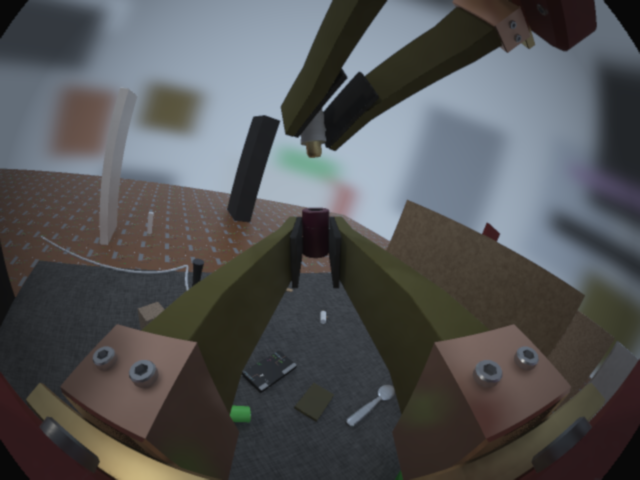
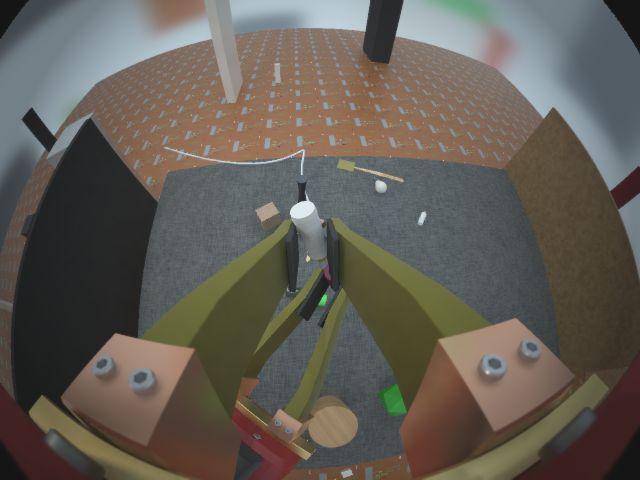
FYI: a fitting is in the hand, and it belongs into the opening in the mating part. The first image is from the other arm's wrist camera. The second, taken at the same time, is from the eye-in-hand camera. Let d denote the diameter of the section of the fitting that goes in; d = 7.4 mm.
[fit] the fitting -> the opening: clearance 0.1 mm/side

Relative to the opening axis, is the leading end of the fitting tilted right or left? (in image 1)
right
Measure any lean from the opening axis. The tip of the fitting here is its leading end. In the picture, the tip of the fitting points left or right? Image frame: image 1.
right
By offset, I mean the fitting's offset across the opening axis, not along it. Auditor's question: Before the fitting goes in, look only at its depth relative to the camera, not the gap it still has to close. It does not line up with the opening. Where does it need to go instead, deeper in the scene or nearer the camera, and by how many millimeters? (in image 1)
Deeper in the scene, 4.6 mm
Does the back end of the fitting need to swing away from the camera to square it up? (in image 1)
No
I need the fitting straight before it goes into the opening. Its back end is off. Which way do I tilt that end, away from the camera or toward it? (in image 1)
Toward the camera.
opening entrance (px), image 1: (315, 209)
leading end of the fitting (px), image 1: (314, 156)
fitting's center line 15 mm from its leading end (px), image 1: (312, 127)
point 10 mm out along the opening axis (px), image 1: (315, 190)
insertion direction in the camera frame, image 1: [0.00, 0.95, 0.31]
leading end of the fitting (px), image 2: (321, 257)
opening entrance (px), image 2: (334, 271)
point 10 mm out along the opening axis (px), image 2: (331, 264)
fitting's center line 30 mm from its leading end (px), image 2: (306, 220)
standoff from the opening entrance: 26.6 mm
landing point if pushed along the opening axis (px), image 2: (330, 276)
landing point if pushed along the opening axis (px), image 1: (314, 211)
